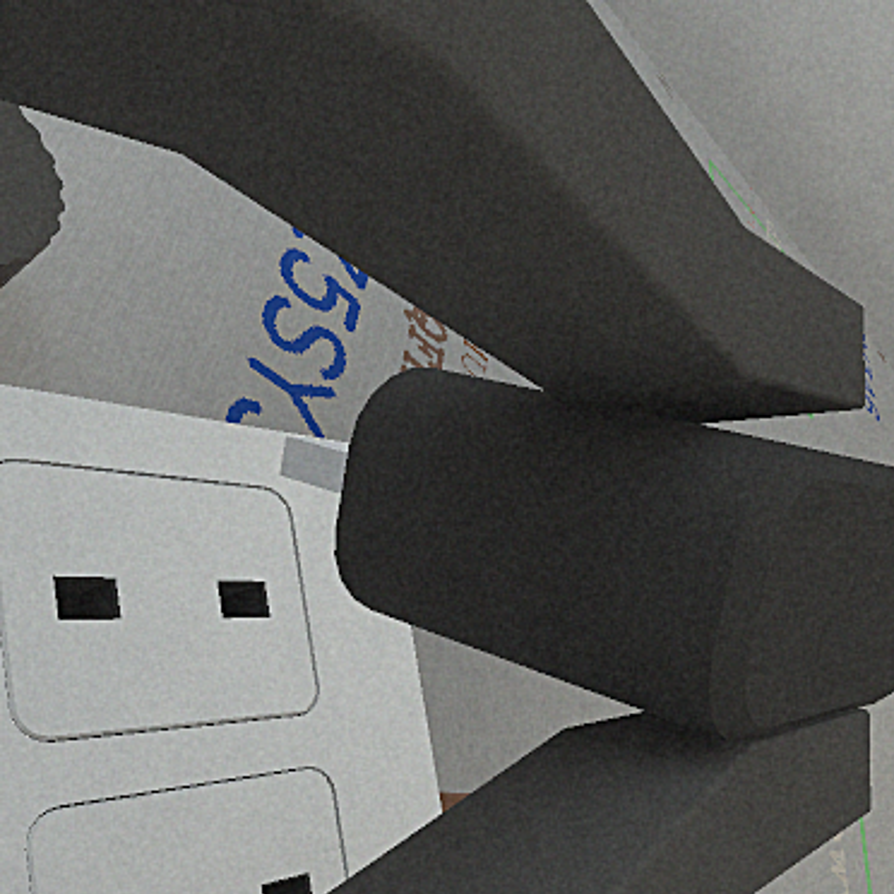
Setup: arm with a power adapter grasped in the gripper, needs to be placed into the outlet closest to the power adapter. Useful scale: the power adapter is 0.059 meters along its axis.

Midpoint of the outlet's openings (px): [171, 598]
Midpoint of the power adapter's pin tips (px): [389, 465]
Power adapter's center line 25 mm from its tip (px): [563, 514]
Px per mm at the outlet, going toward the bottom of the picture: 7.7
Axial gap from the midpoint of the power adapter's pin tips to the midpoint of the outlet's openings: 46.0 mm
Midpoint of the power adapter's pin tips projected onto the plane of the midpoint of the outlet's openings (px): [132, 567]
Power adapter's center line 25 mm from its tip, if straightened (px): [566, 394]
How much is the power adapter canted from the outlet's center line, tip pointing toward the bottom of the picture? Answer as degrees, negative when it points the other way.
-26
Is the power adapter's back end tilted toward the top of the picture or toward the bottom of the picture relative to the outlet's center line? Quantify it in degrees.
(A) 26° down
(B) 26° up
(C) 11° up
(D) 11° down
A
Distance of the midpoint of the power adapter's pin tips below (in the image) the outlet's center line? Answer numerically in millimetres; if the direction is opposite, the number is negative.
-5.5
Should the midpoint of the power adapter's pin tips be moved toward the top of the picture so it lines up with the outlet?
No
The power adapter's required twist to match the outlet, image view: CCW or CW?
CW
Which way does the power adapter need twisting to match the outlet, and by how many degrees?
Clockwise, 2°
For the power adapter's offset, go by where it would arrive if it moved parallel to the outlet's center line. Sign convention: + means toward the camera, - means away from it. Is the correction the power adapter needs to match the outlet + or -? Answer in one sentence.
The correction is -.
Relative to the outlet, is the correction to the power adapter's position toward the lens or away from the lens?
Away from the lens
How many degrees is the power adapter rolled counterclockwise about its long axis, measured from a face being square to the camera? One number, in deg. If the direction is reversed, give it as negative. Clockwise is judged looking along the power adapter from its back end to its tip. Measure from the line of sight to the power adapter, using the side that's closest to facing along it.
+8
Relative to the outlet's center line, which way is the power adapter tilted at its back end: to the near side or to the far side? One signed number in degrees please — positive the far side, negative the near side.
-11
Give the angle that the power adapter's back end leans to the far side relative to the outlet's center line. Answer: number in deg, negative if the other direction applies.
-11
